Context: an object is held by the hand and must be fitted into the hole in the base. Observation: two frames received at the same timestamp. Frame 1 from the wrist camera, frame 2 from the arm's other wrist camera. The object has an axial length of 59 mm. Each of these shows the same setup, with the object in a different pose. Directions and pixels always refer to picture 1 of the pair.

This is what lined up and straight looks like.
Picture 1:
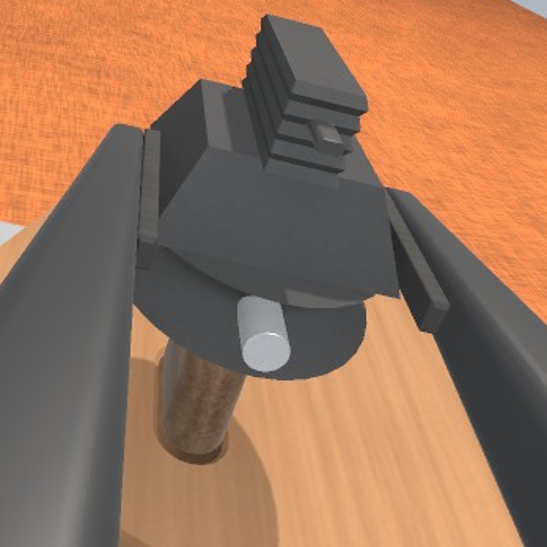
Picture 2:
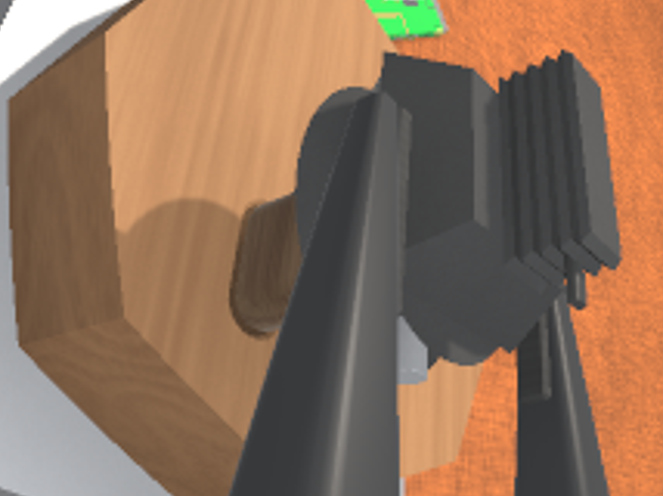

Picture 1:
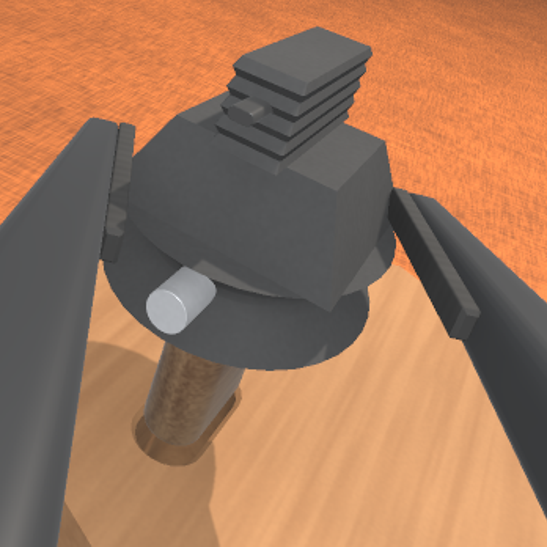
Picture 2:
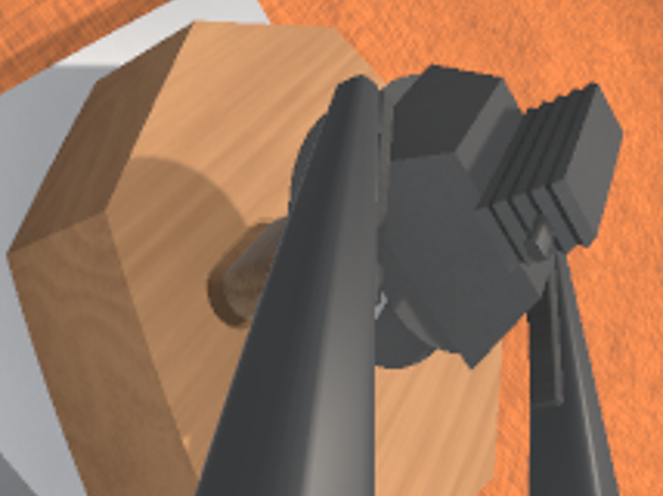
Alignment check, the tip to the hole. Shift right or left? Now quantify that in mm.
0.0 mm
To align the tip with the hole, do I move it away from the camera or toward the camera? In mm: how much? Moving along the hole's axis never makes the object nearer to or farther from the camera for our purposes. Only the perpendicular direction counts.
0.2 mm away
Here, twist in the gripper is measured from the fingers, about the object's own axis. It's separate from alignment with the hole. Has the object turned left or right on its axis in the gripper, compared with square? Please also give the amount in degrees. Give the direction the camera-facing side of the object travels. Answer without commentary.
30° left
